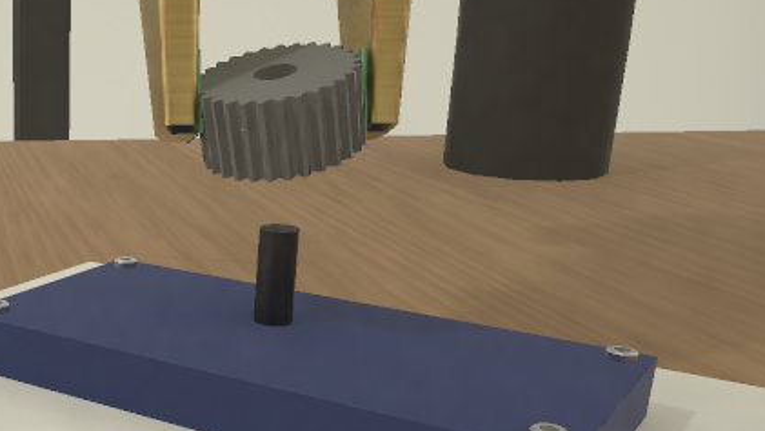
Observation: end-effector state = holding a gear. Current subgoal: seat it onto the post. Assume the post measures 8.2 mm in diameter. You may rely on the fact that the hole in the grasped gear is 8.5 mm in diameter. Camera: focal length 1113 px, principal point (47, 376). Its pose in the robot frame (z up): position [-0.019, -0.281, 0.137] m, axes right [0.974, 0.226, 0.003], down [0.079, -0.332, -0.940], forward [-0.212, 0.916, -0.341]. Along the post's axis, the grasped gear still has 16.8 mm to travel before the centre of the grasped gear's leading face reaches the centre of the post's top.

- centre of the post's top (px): (279, 228)
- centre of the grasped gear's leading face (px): (283, 147)
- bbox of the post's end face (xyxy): [259, 224, 299, 232]
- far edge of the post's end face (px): (279, 224)
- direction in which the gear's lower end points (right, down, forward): [0.22, 0.83, 0.52]
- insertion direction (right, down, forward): [0.00, 0.94, 0.34]
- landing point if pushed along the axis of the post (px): (277, 229)
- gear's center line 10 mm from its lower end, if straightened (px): (287, 97)
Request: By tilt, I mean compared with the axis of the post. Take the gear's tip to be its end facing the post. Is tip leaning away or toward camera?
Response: away
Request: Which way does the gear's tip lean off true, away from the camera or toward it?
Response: Away
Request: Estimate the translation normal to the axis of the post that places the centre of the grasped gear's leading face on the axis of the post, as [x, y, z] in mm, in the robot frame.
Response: [0.3, 1.3, 0.0]
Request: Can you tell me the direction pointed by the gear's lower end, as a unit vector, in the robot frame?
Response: [0.17, 0.25, -0.95]
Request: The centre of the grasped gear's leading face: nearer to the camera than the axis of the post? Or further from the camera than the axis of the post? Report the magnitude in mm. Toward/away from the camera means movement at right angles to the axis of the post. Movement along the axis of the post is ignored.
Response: 1 mm nearer
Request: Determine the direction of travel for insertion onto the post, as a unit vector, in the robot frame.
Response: [0.00, 0.00, -1.00]
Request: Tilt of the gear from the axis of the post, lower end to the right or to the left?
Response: right
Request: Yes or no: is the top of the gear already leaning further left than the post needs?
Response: yes
